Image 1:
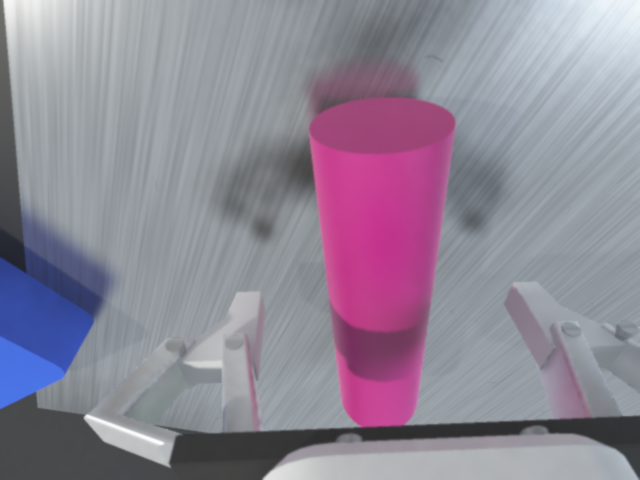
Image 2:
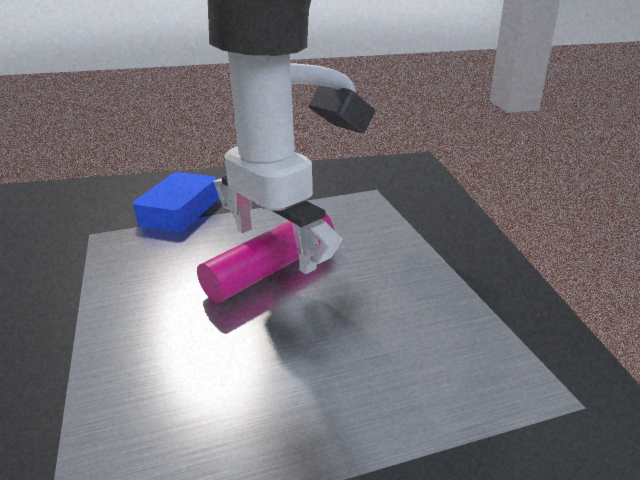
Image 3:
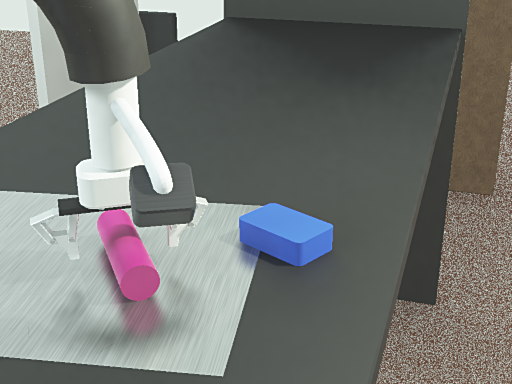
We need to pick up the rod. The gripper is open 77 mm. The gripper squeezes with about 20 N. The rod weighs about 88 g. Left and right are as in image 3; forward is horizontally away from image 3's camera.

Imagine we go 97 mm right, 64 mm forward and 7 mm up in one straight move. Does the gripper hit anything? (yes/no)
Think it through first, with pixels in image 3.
Path of the gripper's tip: (124, 250) to (236, 211)
Height above the table: 19 mm to 26 mm
After 25 mm, a finger hits the rod at (106, 244).
Answer: yes
